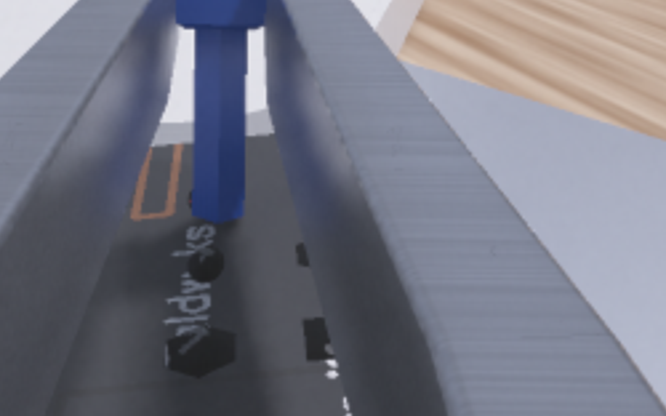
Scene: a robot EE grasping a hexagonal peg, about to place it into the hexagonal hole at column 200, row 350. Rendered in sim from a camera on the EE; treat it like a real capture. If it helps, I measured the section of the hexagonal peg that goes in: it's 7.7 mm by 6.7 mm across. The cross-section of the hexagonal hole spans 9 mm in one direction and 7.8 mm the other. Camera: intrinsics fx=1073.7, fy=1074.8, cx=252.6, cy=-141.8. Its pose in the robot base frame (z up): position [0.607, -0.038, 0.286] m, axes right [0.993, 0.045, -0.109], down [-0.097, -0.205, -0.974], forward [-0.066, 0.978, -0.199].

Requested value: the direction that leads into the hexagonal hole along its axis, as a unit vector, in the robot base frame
[0.00, 0.00, -1.00]
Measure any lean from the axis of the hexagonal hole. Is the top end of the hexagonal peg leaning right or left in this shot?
Right.
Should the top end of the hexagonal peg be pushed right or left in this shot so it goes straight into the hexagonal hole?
Left.
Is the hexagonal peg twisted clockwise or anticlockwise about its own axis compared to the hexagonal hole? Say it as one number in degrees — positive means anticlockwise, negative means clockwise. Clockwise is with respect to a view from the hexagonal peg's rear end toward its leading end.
0
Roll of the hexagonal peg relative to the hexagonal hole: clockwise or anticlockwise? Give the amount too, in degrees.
0°
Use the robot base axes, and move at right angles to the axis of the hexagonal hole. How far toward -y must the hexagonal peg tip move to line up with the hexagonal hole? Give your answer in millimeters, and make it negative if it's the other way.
25.4
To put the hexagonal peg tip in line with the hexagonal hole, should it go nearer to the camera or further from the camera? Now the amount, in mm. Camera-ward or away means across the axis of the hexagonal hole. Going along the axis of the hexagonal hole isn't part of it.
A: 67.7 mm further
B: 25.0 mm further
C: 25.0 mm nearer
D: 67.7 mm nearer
C
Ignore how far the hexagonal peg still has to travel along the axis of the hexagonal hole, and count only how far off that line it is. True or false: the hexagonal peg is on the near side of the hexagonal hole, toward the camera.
False
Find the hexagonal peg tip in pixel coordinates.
(218, 207)
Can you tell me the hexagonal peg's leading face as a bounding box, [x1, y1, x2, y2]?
[192, 193, 244, 222]
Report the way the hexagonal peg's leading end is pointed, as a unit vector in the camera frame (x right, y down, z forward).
[-0.02, 0.98, 0.20]
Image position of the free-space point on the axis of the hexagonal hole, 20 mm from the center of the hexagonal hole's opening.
(177, 181)
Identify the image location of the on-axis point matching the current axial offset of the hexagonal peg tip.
(197, 331)
